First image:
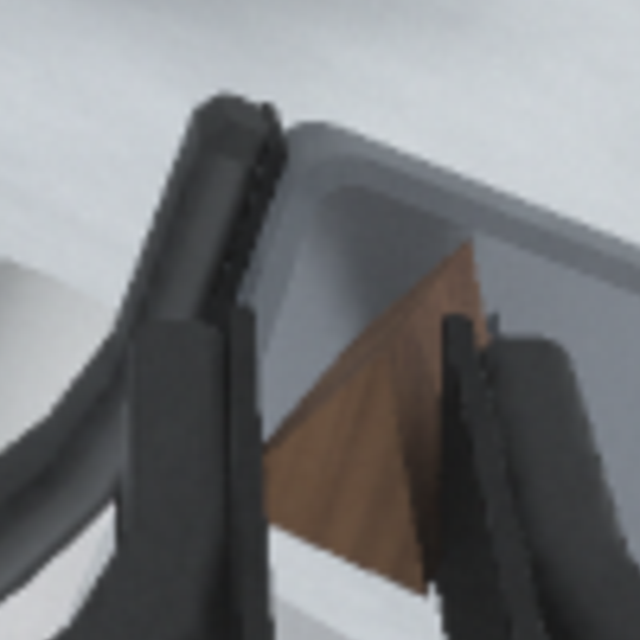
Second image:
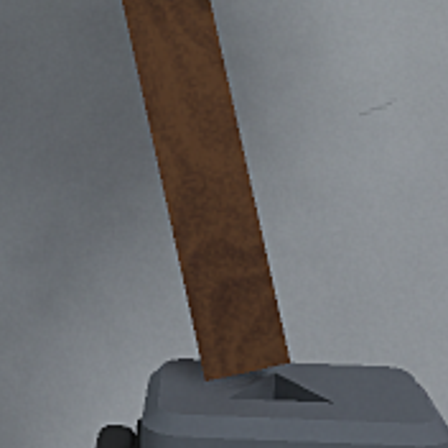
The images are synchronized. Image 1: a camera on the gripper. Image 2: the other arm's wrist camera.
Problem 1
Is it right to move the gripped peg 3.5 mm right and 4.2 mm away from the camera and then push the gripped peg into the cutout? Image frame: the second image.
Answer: Not yet. That move goes the wrong way. Swing the gripped peg's back end 14° right and 2° away from the camera, pivoting on its leading end. Shift the gripped peg 3.5 mm right and 4.2 mm towards the camera. Then push it straight in.
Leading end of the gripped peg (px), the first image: x=441, y=324
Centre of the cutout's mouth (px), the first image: x=463, y=411
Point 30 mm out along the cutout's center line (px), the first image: x=565, y=546
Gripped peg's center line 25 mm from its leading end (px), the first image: x=405, y=382
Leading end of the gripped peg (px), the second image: x=246, y=364
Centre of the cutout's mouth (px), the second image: x=278, y=390
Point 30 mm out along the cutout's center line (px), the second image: x=284, y=106
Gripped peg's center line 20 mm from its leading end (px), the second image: x=207, y=185
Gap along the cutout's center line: 1.4 mm
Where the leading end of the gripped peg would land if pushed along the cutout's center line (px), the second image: x=246, y=376
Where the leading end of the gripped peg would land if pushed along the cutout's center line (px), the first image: x=437, y=320

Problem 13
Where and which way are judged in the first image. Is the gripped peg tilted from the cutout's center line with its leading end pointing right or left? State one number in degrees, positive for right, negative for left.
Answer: +14

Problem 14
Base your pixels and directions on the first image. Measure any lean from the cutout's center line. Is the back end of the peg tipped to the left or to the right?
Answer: left
